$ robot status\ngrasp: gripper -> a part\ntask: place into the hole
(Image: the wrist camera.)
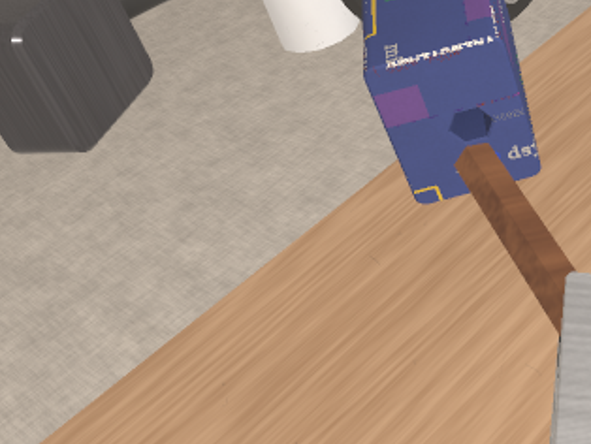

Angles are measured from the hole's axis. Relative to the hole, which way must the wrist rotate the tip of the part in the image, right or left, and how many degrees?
Right, 16 degrees

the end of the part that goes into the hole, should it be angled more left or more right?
right

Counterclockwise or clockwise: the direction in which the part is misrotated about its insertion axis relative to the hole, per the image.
clockwise

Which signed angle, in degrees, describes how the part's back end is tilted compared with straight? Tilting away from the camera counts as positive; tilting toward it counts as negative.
-3°

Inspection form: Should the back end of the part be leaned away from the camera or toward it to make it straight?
The back end should be leaned 3° away from the camera.

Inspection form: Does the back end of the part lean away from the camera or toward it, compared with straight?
The back end leans 3° toward the camera.

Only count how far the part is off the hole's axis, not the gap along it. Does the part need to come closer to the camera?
No.

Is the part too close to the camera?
Yes.

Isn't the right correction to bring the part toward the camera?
No
